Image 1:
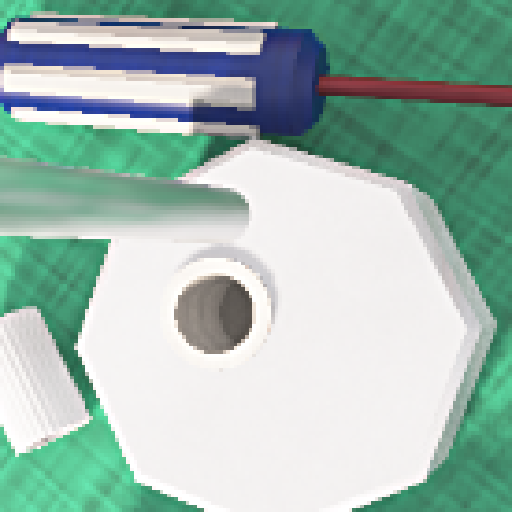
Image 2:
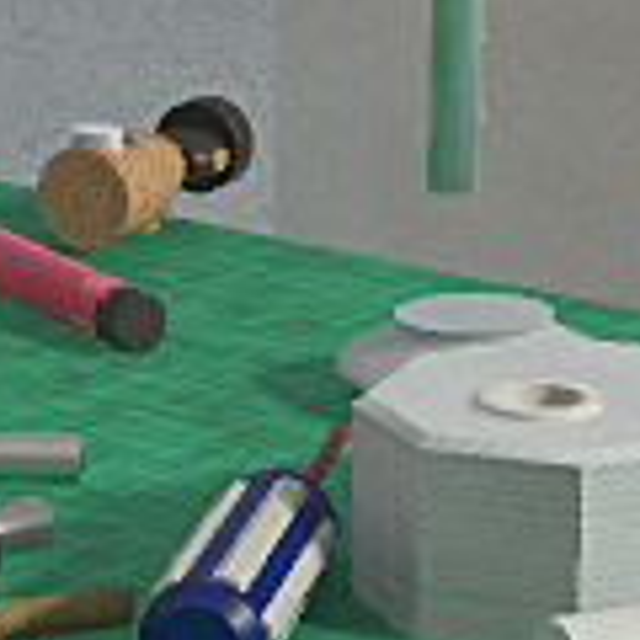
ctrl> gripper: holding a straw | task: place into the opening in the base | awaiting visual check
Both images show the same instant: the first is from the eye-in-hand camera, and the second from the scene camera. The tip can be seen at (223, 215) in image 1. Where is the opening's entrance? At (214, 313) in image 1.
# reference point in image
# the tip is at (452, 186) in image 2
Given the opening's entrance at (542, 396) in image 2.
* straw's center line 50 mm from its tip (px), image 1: (64, 201)
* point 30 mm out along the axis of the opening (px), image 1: (162, 314)
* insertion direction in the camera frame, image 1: [0.44, -0.01, 0.90]
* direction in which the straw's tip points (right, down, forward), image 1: [0.54, -0.03, 0.84]
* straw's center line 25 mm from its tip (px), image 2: (457, 43)
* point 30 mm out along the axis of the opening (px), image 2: (544, 221)
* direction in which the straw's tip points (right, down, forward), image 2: [0.04, 0.91, 0.42]
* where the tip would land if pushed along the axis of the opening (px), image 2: (451, 378)
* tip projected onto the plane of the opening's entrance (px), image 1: (273, 227)
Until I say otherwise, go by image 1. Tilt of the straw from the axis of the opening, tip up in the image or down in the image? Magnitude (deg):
up, 1.4°
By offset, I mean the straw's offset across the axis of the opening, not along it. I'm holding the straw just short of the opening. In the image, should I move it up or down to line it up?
down
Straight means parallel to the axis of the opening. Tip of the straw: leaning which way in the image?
Right
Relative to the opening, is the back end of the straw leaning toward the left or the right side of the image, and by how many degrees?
Toward the left side, 6.7 degrees
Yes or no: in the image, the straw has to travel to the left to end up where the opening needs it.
Yes
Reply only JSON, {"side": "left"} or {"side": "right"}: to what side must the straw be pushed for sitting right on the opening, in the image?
{"side": "left"}
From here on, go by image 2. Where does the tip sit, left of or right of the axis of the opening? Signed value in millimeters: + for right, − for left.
-15.0
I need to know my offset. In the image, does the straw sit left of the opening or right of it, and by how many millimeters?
Left of it, 15.0 mm
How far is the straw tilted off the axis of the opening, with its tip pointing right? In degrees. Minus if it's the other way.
-1.3
